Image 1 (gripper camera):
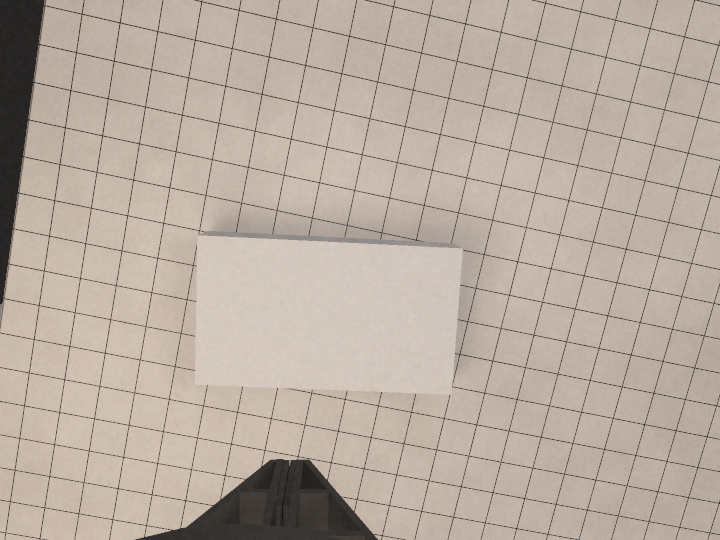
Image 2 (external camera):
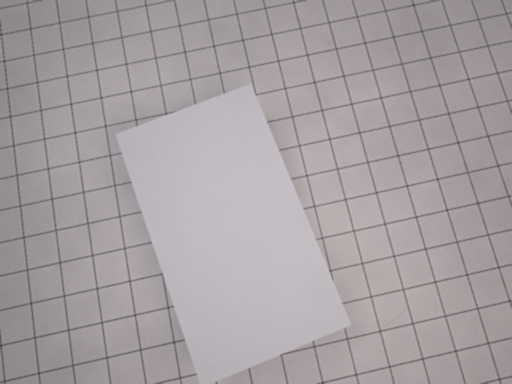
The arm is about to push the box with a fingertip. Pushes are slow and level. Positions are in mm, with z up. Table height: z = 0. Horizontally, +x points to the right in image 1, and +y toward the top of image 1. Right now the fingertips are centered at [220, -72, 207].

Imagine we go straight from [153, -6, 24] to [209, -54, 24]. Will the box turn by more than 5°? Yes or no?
Yes
